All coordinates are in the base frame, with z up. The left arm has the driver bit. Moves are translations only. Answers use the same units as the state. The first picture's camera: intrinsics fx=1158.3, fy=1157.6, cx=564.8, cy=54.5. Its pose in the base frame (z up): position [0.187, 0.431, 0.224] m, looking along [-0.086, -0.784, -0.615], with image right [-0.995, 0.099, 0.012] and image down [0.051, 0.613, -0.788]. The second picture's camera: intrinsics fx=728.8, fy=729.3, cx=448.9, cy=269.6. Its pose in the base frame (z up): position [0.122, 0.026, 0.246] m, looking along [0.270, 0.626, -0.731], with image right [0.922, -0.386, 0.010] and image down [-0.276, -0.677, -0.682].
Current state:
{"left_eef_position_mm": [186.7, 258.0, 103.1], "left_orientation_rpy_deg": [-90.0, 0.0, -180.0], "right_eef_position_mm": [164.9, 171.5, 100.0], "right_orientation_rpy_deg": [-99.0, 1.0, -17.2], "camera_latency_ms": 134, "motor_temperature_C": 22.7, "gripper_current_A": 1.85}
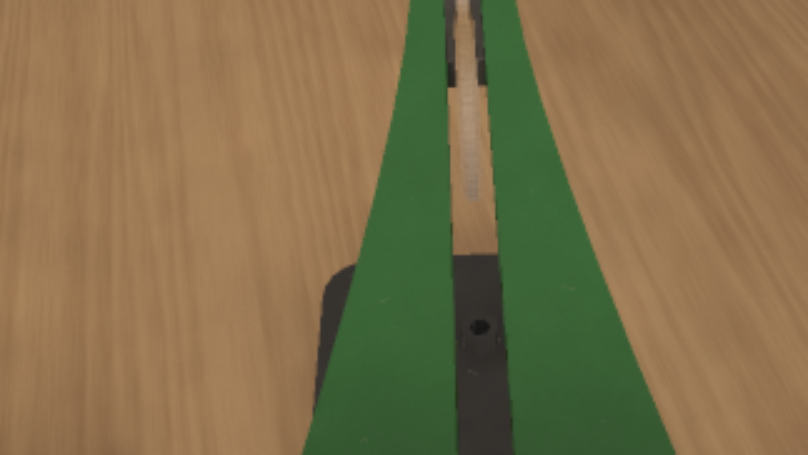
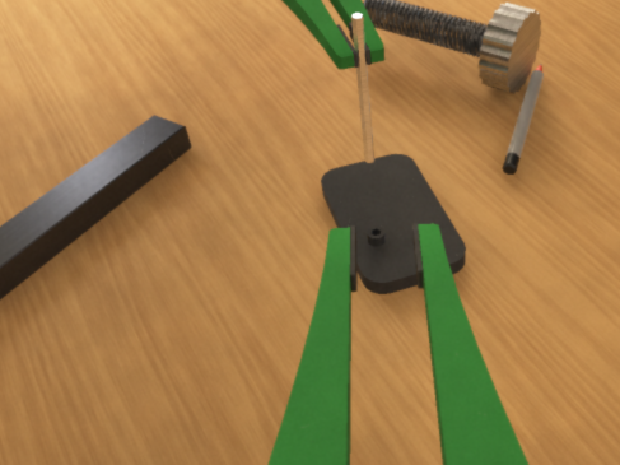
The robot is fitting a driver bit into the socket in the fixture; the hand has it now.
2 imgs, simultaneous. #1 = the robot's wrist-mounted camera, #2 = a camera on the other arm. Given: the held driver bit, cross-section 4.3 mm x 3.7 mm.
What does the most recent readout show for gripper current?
1.85 A

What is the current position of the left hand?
[186.7, 258.0, 103.1]

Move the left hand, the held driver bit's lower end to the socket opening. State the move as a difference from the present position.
[0.0, 0.2, -41.7]
